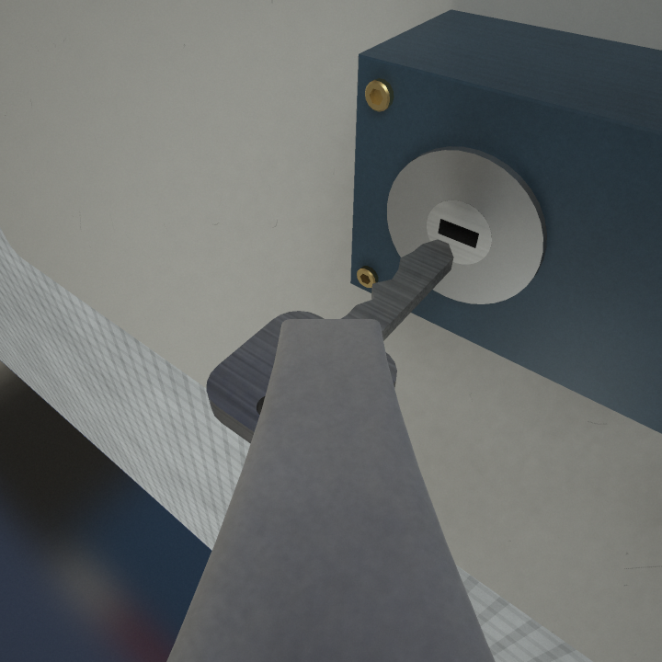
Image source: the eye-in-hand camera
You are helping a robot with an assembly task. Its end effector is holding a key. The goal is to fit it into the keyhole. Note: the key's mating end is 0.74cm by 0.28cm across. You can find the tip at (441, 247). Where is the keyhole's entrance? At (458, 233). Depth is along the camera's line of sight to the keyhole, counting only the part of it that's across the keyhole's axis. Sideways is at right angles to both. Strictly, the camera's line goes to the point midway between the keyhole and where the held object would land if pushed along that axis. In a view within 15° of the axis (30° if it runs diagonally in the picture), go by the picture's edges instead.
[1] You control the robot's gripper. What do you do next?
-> It's lined up and straight, so slide it straight in.

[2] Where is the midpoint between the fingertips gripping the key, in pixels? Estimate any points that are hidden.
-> (331, 344)

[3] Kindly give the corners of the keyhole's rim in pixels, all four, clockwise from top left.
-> (440, 218), (479, 233), (475, 248), (438, 233)

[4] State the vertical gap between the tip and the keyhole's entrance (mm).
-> 6.0 mm

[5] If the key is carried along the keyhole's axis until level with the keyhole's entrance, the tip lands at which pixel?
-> (457, 232)
